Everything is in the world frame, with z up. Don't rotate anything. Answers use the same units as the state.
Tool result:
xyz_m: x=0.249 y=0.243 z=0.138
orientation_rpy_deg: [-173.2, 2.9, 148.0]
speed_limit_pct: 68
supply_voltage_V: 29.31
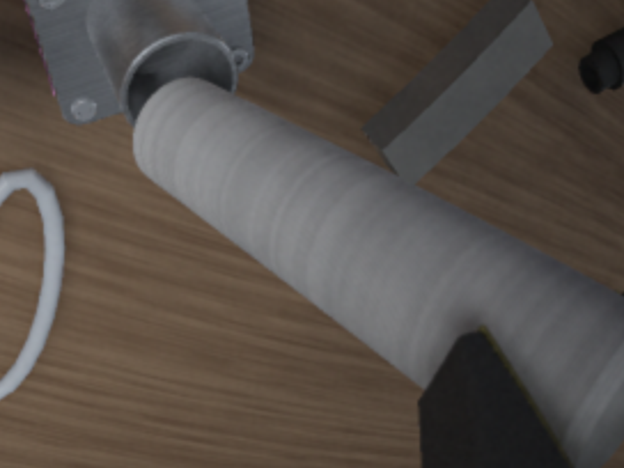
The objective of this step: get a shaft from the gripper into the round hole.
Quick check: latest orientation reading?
[-173.2, 2.9, 148.0]
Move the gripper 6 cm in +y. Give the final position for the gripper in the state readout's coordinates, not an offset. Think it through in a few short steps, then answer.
Now at x=0.249 y=0.243 z=0.138
Move by x=0.000 y=0.060 z=0.000
x: 0.249 + 0.000 = 0.249
y: 0.243 + 0.060 = 0.303
z: 0.138 + 0.000 = 0.138
Answer: x=0.249 y=0.303 z=0.138
